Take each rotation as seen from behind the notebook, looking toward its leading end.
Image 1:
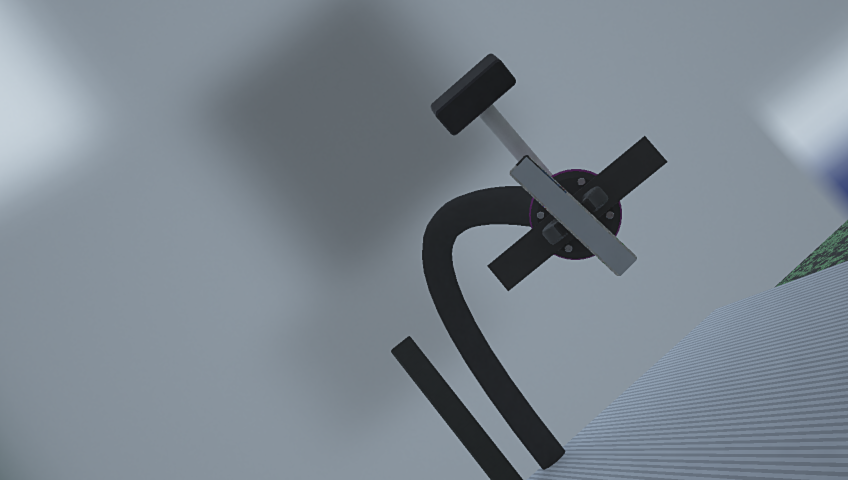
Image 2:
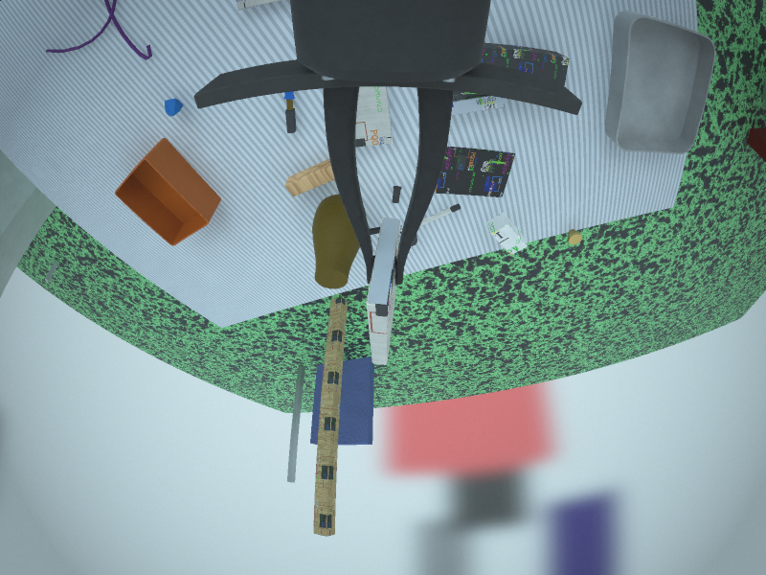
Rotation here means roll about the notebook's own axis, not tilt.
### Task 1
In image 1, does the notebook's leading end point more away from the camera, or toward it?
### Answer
toward
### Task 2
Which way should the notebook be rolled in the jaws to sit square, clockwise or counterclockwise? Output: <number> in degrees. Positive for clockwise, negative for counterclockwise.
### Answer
-7
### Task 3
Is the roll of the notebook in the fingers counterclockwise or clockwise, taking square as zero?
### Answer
clockwise
